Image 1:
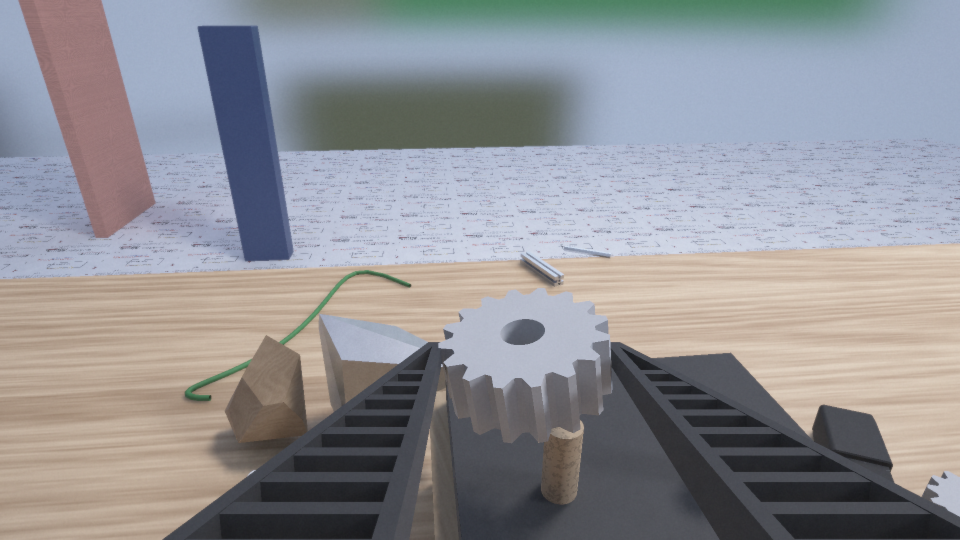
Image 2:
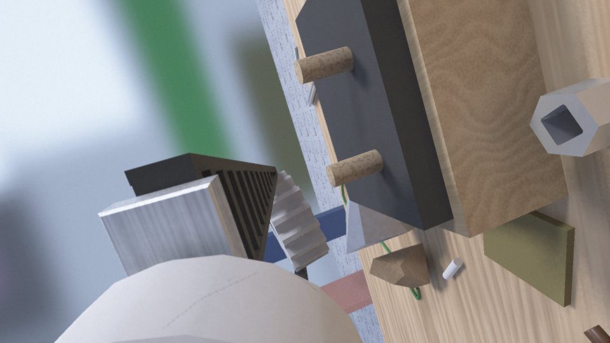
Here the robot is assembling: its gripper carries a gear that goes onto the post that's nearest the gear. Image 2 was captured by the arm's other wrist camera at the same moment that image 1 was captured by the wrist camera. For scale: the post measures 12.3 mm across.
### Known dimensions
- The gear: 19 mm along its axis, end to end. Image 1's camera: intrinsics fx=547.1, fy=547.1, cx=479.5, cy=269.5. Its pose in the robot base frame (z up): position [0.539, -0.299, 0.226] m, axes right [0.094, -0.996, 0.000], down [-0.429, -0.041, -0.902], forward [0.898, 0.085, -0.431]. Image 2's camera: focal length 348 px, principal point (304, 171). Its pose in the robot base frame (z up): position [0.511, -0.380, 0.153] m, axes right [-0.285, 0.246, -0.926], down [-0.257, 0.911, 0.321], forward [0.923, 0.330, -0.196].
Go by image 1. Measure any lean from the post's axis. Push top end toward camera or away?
away

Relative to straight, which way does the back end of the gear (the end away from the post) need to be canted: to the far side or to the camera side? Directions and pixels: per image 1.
Far side

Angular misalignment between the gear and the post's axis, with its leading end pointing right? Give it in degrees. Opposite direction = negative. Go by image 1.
8

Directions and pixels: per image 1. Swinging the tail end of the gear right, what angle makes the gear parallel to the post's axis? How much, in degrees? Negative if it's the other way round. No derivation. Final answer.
8

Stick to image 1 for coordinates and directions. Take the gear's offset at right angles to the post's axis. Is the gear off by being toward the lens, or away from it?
Toward the lens, 5 mm.
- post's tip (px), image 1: (564, 425)
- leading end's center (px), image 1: (529, 382)
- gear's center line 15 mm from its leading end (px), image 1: (523, 342)
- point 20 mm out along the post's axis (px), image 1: (568, 374)
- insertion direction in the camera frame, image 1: [0.00, 0.90, 0.43]
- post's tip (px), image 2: (330, 176)
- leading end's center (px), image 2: (304, 211)
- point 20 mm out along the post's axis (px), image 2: (295, 189)
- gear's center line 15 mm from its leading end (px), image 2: (279, 225)
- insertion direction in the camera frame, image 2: [0.93, -0.32, 0.20]
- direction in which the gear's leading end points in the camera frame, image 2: [0.86, -0.46, 0.19]
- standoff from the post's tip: 19 mm
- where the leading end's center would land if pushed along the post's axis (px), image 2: (338, 199)
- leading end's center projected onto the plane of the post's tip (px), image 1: (527, 432)
